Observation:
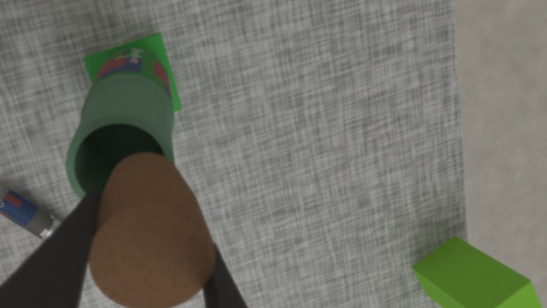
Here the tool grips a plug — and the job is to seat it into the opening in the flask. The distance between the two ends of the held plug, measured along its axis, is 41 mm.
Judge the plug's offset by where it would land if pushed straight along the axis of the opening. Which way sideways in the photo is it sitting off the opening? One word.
right

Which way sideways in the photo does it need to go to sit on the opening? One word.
left

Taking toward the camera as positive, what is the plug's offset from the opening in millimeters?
-3.8 mm

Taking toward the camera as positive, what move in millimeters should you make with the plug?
3.8 mm

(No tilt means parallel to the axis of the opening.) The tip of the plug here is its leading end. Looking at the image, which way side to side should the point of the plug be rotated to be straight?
Right

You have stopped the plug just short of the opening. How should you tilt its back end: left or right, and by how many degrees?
Left, 3.5°
